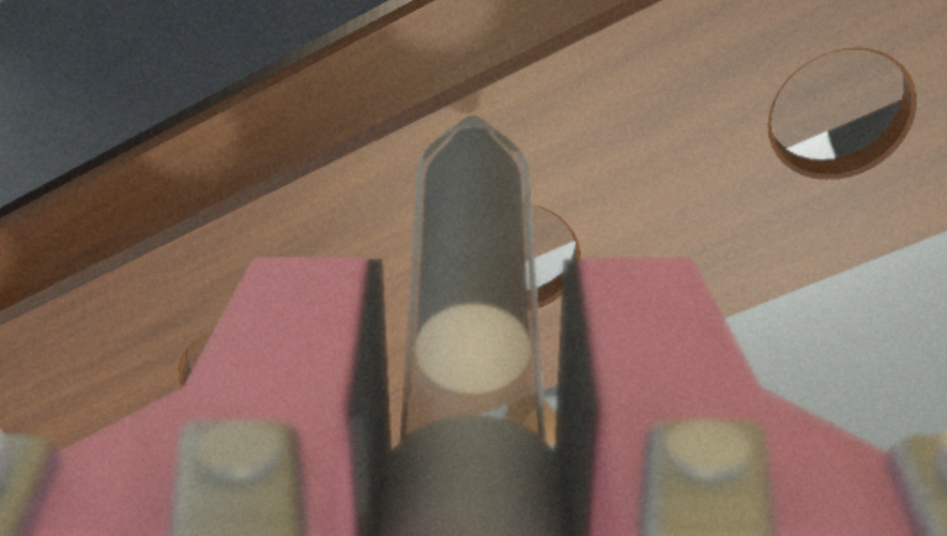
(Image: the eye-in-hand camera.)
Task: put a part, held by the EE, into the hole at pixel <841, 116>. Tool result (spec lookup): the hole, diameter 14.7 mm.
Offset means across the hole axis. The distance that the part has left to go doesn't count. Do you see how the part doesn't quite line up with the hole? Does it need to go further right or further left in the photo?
It needs to go further right.
